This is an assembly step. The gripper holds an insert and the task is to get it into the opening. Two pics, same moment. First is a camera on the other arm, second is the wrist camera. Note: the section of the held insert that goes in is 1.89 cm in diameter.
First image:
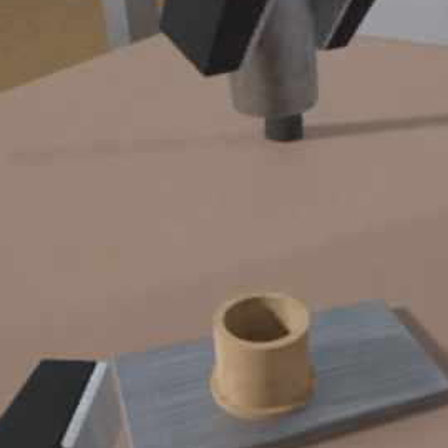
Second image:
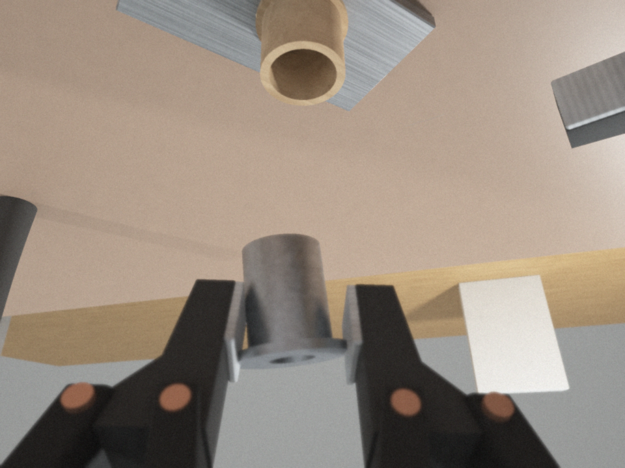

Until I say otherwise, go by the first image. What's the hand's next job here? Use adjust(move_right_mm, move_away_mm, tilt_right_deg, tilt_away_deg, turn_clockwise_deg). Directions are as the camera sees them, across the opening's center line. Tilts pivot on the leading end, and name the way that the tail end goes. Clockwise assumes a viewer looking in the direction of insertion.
adjust(-4.4, -4.2, 5, 3, 0)
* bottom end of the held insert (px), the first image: [275, 100]
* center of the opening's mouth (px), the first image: [261, 318]
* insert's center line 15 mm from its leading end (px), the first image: [268, 28]
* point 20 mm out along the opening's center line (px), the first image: [259, 253]
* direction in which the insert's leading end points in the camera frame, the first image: [0.04, 0.78, 0.63]
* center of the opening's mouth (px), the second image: [302, 76]
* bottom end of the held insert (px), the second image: [281, 249]
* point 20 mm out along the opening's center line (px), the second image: [303, 129]
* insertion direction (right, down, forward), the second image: [-0.02, -0.90, 0.43]
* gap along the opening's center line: 0.057 m
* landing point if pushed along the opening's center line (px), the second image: [282, 74]
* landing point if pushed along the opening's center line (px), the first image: [277, 308]
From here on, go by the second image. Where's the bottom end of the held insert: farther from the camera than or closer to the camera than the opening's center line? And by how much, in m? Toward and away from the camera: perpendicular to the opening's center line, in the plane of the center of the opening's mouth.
closer, 0.001 m
